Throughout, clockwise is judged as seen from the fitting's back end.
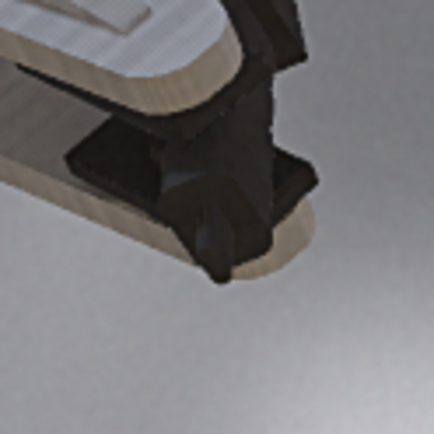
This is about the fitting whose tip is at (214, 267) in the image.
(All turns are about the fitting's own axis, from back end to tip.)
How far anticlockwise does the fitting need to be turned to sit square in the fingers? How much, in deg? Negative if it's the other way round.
9
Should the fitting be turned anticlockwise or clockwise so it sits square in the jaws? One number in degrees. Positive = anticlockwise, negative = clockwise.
9
